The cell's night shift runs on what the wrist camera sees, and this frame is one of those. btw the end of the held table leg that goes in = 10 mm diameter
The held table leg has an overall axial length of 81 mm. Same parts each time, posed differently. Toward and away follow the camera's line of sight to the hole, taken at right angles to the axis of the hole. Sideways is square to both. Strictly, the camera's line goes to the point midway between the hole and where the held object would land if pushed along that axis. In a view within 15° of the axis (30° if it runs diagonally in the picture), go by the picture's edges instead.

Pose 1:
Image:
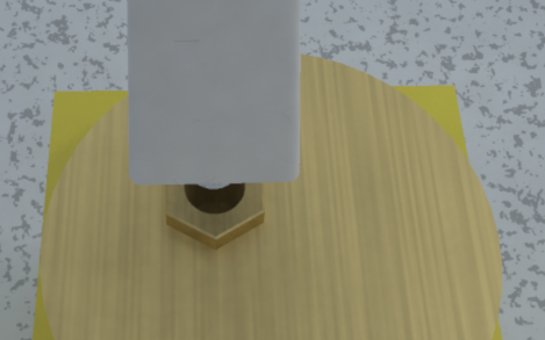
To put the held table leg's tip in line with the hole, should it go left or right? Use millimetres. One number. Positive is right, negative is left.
+0.2

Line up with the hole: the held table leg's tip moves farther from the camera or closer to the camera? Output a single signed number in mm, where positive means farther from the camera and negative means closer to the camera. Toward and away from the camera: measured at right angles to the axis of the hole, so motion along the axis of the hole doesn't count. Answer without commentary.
0.0

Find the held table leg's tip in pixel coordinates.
[213, 165]

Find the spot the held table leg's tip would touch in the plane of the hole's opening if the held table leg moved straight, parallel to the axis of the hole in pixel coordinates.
[213, 185]

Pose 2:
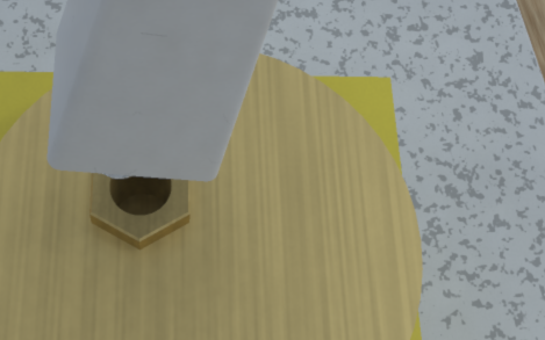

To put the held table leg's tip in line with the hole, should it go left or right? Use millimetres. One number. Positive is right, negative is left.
+3.7

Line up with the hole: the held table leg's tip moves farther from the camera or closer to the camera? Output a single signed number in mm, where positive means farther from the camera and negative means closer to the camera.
-2.7

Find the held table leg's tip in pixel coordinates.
[117, 154]

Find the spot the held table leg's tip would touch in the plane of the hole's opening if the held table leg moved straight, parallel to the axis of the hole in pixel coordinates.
[119, 174]

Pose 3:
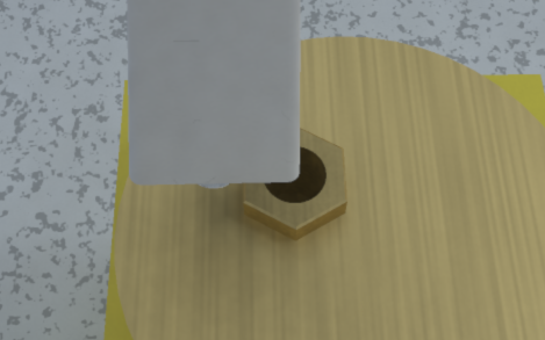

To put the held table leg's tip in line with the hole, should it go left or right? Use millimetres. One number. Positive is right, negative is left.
+14.5

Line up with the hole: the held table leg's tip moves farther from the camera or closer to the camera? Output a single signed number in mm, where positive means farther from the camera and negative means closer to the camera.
-1.4

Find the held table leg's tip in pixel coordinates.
[213, 165]

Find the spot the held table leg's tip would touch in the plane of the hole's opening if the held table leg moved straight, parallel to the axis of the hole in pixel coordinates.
[213, 169]

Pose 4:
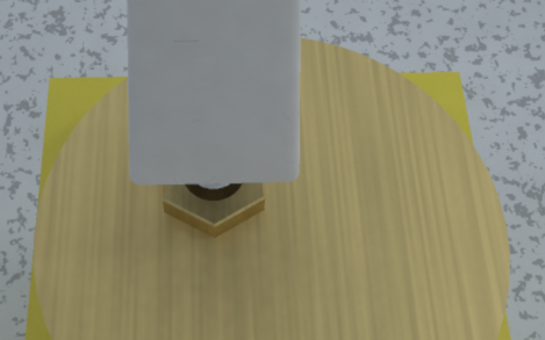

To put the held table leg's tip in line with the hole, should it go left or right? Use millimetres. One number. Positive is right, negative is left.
0.0

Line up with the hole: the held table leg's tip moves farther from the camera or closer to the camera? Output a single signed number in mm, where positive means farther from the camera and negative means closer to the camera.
0.0

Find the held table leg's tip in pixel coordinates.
[213, 165]

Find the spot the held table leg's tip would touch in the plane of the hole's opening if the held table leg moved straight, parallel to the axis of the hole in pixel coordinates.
[213, 172]

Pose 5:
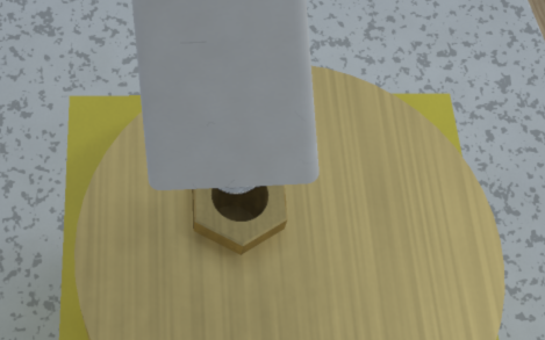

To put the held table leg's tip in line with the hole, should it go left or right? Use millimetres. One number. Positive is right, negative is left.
+1.6

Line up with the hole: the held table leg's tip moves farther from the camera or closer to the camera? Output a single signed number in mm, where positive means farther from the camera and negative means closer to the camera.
+3.4

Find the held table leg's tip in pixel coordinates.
[236, 170]

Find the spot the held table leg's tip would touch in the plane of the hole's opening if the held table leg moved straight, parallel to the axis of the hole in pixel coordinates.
[228, 208]

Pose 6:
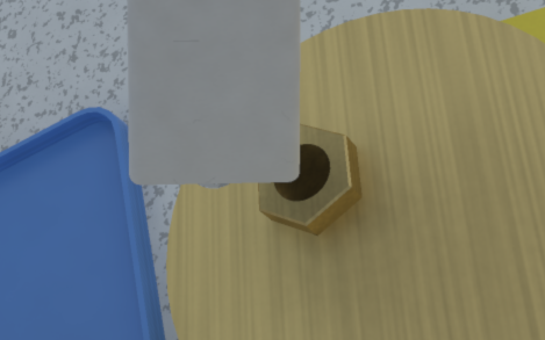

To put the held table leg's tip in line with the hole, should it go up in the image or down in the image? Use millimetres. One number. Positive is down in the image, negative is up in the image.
-9.5

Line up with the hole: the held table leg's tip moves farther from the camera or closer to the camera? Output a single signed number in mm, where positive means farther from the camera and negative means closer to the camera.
-7.8

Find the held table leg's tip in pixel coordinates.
[213, 165]

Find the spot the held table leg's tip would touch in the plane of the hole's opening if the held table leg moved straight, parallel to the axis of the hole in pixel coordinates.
[242, 188]

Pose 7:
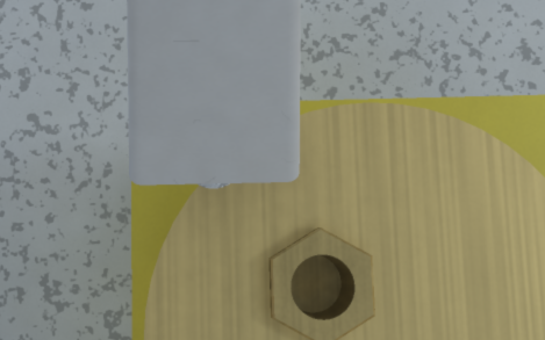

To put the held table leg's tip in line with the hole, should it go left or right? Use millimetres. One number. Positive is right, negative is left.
+19.6

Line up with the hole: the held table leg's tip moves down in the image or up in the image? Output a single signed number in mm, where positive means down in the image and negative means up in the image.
+21.6

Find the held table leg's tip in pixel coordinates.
[213, 165]

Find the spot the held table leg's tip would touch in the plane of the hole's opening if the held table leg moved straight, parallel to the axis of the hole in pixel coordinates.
[213, 166]

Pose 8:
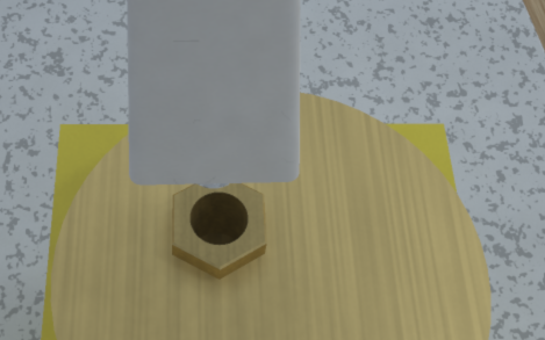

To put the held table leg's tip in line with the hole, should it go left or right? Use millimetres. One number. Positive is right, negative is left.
+1.7

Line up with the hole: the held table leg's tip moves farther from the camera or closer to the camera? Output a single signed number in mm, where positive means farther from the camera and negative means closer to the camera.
-1.3

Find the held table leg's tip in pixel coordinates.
[213, 165]

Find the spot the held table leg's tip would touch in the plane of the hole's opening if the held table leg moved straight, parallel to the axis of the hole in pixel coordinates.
[210, 211]
